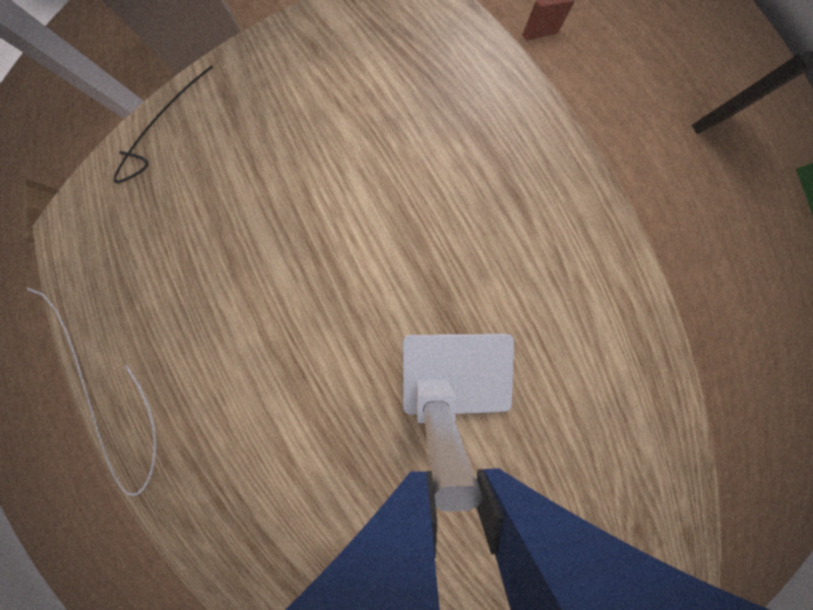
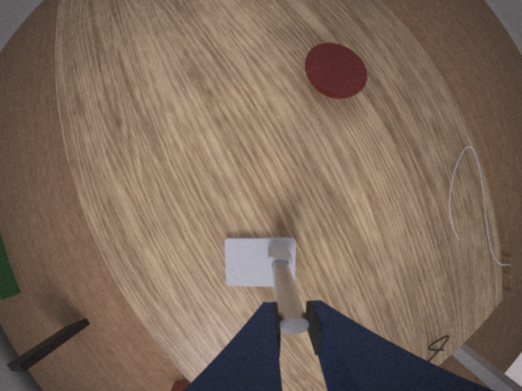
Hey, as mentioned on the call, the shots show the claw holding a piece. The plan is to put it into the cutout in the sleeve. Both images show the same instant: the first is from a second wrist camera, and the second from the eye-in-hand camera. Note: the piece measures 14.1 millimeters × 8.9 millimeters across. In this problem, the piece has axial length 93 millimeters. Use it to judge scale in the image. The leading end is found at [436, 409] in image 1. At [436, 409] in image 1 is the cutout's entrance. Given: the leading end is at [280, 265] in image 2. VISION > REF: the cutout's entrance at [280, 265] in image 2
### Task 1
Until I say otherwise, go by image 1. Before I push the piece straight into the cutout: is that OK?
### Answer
Yes. It's lined up and straight, so push it straight in.

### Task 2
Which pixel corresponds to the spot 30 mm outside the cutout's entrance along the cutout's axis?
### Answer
[440, 428]

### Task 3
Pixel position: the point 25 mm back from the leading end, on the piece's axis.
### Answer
[440, 424]

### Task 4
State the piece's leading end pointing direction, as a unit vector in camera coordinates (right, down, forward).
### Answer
[0.02, 0.01, 1.00]

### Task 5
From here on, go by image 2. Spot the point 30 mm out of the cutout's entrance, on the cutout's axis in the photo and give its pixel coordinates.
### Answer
[283, 278]

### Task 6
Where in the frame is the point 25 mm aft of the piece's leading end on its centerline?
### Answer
[282, 276]

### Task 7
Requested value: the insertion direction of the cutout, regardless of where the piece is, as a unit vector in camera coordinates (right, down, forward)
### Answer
[0.02, 0.00, 1.00]

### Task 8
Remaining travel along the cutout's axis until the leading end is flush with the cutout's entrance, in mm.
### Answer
0 mm

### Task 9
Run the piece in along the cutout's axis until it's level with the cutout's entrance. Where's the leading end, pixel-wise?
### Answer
[280, 265]

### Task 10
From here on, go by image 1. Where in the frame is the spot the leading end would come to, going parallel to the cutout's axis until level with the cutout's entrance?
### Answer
[436, 409]
